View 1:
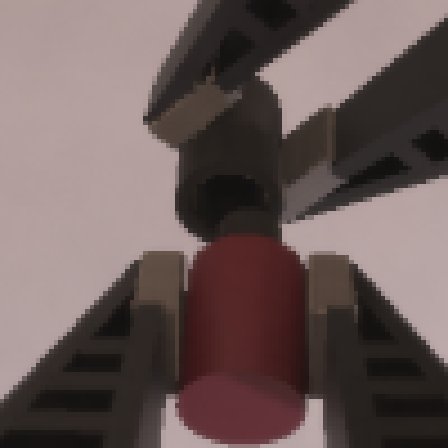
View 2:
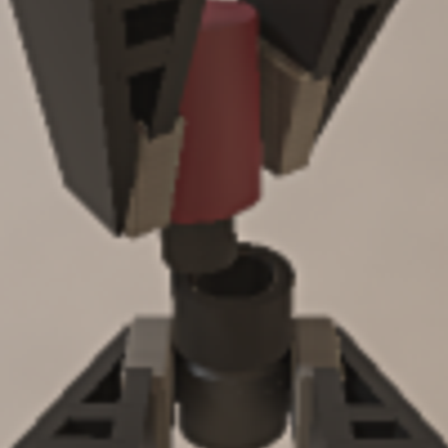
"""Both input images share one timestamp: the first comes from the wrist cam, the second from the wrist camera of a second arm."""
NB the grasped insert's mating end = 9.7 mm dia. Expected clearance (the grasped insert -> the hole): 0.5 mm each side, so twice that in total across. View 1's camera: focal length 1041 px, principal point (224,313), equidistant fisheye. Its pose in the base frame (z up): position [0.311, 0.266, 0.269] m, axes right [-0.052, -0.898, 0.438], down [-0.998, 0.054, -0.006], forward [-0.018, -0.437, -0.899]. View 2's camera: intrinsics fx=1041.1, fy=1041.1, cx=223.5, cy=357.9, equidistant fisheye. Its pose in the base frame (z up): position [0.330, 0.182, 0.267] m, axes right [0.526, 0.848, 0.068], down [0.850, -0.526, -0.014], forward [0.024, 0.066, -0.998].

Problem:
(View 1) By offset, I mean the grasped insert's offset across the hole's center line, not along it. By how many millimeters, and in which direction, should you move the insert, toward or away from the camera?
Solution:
2.8 mm toward the camera

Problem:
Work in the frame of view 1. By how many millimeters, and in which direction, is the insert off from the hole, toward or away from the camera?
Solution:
2.8 mm away from the camera

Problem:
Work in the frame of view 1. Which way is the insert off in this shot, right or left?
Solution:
It's off to the right.

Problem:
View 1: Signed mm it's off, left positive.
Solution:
-3.2 mm

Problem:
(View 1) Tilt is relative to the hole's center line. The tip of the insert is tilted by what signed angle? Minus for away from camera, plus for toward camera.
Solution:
+5°

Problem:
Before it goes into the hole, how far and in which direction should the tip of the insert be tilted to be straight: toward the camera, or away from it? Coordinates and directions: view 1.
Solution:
5° away from the camera

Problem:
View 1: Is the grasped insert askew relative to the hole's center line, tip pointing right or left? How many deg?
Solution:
Right, 1°

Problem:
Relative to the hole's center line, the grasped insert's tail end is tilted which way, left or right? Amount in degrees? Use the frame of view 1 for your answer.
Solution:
Left, 1°
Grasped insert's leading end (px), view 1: (249,231)
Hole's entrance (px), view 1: (229,205)
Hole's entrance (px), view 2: (232,273)
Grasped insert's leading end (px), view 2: (199,257)
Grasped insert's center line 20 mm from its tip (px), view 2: (190,110)
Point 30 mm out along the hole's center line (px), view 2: (232,56)
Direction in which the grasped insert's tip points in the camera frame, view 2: [0.04, 0.84, 0.54]
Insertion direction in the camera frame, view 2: [0.01, 0.79, 0.61]
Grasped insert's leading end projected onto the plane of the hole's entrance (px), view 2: (199,273)
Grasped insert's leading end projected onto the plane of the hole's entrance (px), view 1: (250,220)
